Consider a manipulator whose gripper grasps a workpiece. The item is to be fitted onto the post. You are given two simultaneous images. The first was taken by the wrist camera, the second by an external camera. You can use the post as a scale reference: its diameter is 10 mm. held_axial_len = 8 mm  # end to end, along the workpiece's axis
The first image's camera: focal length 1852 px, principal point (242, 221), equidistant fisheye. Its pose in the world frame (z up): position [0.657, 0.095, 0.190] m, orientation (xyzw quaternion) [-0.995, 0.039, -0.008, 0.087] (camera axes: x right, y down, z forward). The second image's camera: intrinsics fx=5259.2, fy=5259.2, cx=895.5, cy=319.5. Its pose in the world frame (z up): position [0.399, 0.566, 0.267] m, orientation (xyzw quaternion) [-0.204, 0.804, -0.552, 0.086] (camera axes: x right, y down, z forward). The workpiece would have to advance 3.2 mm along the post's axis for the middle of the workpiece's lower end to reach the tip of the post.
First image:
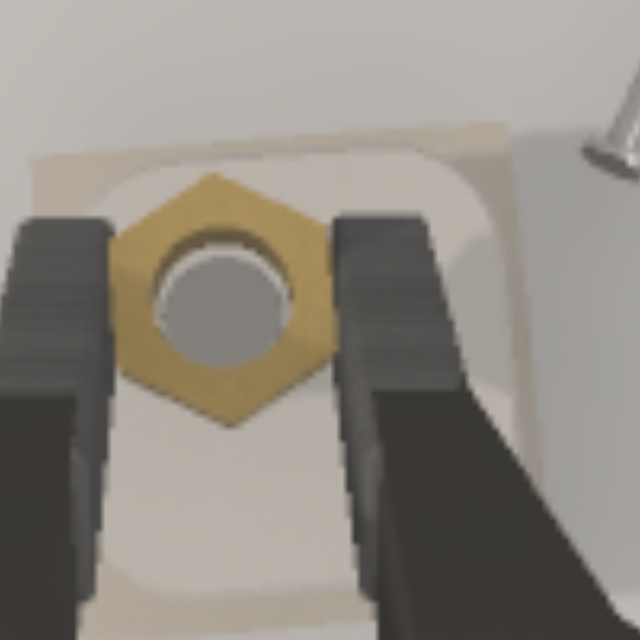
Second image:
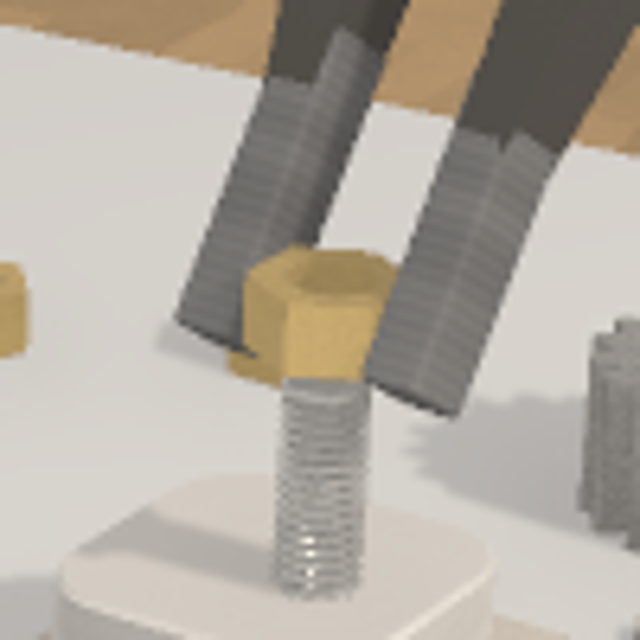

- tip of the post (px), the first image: (223, 315)
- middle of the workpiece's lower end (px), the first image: (223, 311)
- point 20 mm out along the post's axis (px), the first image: (223, 279)
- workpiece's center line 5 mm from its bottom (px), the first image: (222, 302)
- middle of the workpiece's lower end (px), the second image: (328, 351)
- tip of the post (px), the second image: (326, 378)
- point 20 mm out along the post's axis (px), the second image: (335, 204)
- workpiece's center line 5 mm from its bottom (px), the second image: (331, 308)
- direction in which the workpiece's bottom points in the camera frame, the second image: [-0.10, 0.92, 0.38]
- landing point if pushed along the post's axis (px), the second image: (327, 378)
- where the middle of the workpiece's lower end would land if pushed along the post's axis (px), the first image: (223, 316)
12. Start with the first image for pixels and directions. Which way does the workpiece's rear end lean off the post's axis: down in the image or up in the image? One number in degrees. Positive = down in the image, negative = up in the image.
0
